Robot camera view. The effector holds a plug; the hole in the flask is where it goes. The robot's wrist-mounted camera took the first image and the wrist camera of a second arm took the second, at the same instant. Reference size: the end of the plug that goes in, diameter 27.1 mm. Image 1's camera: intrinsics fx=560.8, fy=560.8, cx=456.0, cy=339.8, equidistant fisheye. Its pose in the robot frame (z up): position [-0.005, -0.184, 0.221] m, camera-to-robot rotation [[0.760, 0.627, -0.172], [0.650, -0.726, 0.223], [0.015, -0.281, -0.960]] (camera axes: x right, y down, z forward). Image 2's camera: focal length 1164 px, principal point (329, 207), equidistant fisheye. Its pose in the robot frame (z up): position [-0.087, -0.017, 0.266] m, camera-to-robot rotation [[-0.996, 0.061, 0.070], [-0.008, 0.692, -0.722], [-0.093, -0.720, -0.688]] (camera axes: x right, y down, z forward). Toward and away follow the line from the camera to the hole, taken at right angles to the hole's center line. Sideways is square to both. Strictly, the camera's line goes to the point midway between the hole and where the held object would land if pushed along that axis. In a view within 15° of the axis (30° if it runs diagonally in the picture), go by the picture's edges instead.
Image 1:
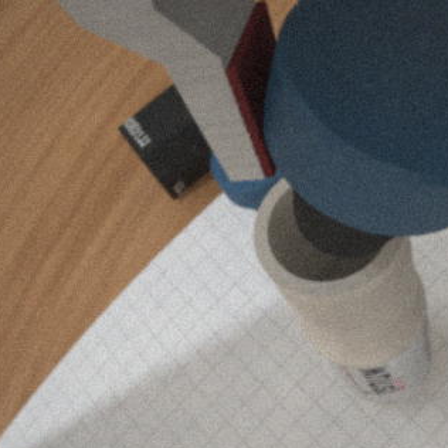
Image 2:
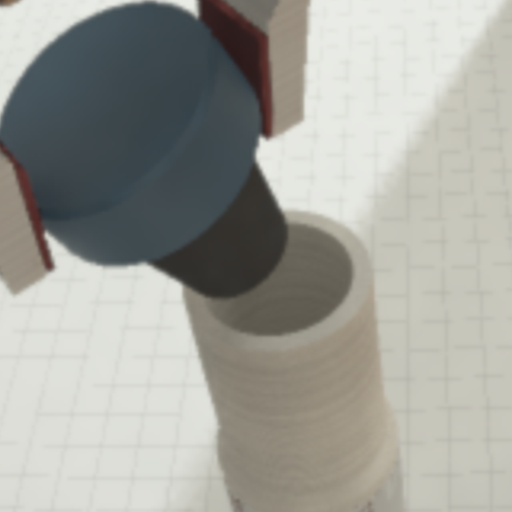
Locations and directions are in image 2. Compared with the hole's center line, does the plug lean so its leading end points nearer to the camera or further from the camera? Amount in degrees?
11° further
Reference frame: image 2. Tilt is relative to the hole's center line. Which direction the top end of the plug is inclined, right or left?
It is inclined to the left.
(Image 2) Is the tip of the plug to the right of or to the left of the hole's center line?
Left
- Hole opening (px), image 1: (328, 222)
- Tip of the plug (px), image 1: (345, 210)
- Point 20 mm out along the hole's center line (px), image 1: (308, 172)
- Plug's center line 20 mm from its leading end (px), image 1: (371, 156)
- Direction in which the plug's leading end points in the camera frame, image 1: [-0.39, 0.25, 0.89]
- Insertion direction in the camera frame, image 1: [-0.02, 0.28, 0.96]
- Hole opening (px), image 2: (276, 276)
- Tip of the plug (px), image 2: (233, 245)
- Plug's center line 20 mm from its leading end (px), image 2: (177, 186)
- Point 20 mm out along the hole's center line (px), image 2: (261, 195)
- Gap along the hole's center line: 10 mm
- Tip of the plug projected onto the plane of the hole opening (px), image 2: (241, 285)
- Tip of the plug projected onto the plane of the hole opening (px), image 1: (353, 233)
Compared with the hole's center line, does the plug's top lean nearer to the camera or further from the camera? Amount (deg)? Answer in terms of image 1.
9° nearer
